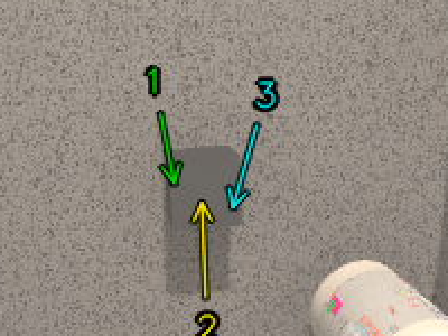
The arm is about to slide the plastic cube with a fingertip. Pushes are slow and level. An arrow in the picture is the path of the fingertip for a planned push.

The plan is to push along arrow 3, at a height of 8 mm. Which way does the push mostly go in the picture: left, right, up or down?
down

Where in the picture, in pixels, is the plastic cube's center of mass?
[202, 186]

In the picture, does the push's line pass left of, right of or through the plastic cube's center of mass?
Right of it

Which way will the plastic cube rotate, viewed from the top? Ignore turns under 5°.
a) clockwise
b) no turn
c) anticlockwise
a
